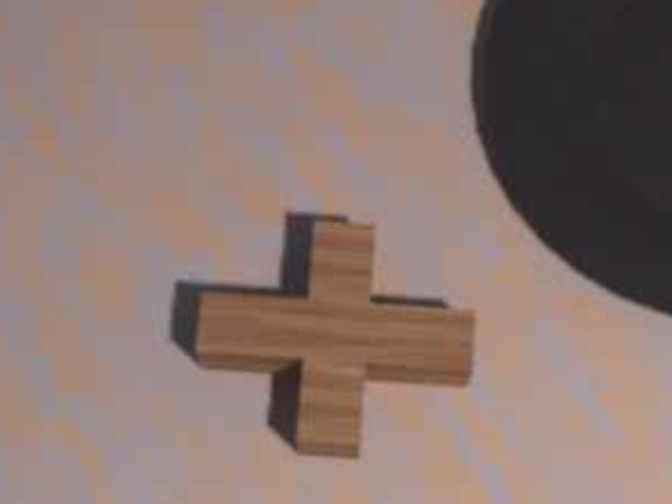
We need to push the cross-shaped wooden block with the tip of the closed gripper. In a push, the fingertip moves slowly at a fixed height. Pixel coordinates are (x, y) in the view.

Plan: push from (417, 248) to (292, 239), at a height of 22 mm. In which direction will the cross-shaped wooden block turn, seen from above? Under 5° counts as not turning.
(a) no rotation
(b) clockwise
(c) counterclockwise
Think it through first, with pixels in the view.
In the view, it goes mostly left.
The center of mass is at (336, 340).
The push's line passes above the center of mass.
Pushing left, above the center of mass, turns it counterclockwise.
Answer: c
